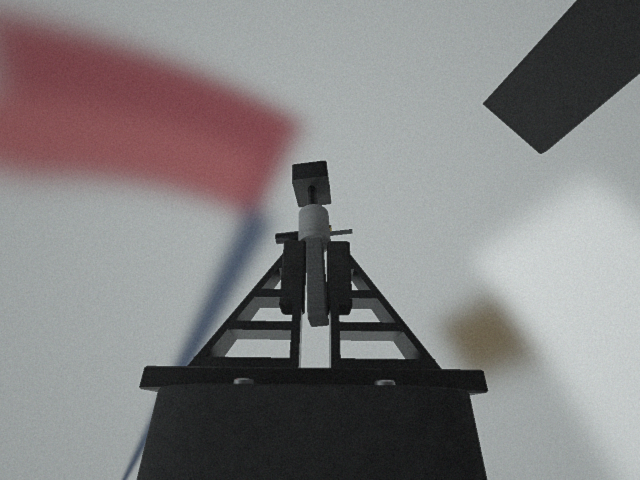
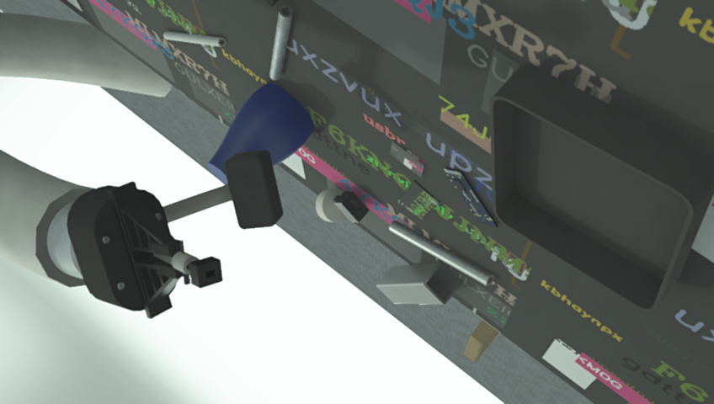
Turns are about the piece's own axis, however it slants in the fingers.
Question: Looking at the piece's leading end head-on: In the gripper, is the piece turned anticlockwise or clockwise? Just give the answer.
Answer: clockwise
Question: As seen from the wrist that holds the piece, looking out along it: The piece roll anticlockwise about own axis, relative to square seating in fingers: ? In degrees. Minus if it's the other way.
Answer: 8
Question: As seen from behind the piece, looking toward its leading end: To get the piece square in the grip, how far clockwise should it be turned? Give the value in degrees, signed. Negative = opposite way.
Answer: 8
